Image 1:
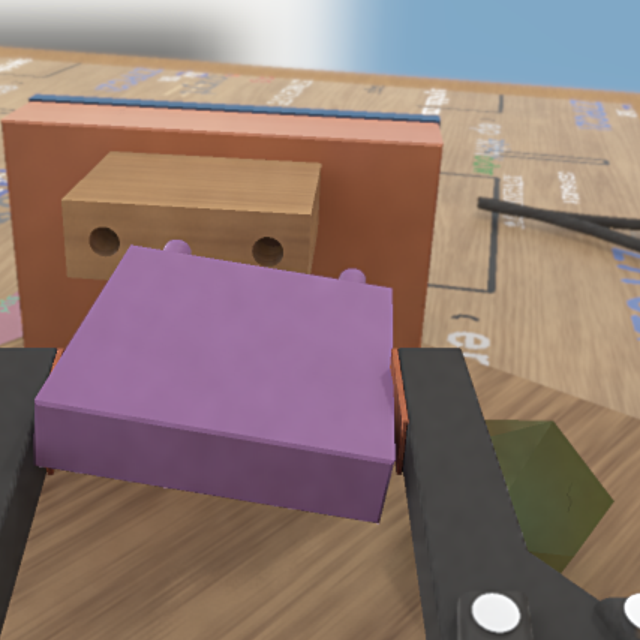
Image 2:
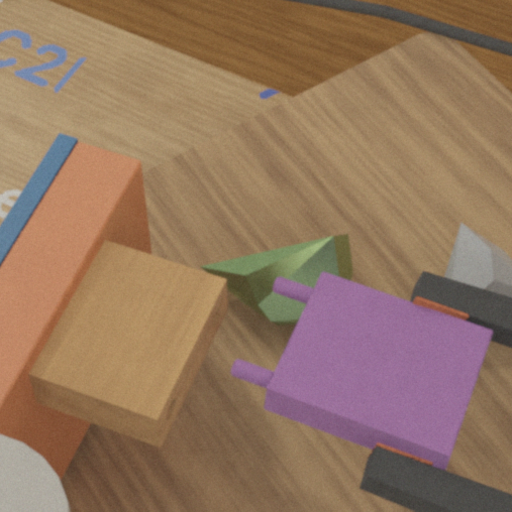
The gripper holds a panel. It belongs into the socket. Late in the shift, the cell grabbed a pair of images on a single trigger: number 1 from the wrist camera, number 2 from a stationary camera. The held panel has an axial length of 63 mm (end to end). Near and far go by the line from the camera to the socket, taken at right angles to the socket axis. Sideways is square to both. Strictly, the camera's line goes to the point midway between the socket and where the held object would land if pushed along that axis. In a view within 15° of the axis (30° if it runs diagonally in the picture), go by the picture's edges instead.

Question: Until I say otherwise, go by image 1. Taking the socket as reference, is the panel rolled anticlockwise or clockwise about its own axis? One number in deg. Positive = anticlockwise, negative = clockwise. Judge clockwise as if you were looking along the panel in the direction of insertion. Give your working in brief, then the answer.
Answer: Across its tip, its midline runs from x=165, y=248 to x=365, y=282
Matched to the socket, that would run from x=165, y=258 to x=366, y=271
So it's rolled about 6° clockwise
=> -6
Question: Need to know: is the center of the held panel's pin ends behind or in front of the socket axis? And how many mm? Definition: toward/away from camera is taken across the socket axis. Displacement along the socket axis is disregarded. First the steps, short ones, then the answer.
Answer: Image 1: tip at x=265, y=265, socket at x=185, y=246
Image 2: tip at x=254, y=324, socket at x=194, y=361
Let g be the gap along the axis, d the offset away from image 1's camera, and s the offset to the right in image 1
s ≈ 15.0 mm
In image 1 it looks -4.0 mm out along the axis: 0.38 g + 0.92 d - 0.1 s = -4.0
In image 2 it looks 12.6 mm out along the axis: 0.97 g + 0.15 d + 0.18 s = 12.6
Solving: g = 11.4 mm, d = -7.4 mm
=> 7.4 mm in front
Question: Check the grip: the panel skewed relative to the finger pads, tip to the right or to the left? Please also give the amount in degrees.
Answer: 5° right
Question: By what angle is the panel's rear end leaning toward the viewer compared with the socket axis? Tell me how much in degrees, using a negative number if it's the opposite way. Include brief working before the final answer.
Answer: If it were straight, the panel would be seen about 21° from end-on
It's seen about 24° from end-on
Its rear end leans 24 - 21 = 3° away from the viewer, so its tip points toward the viewer
=> -3
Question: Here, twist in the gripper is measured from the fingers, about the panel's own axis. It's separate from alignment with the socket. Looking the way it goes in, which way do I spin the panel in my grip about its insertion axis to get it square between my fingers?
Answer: Counterclockwise
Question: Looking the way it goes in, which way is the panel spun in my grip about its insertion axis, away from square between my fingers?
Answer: Clockwise
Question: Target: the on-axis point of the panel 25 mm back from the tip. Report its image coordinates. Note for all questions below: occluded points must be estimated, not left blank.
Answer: x=247, y=327
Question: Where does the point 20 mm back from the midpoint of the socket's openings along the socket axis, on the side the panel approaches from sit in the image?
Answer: x=165, y=285
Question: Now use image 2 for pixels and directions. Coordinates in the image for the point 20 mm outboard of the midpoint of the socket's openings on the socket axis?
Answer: x=261, y=385
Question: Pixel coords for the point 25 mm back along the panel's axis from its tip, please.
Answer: x=338, y=354
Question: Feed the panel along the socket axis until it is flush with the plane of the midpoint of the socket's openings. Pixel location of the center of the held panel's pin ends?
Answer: x=217, y=311
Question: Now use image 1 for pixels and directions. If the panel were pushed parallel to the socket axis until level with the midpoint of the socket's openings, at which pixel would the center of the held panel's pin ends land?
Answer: x=271, y=244
